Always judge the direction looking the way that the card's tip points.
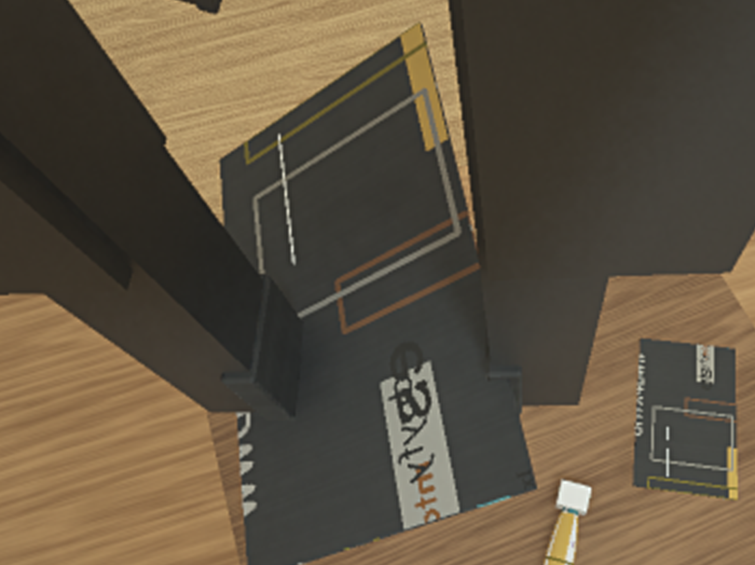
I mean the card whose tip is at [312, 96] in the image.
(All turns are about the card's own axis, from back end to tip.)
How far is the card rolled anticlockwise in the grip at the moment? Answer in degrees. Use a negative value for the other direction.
+28
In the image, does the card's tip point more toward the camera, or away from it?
away
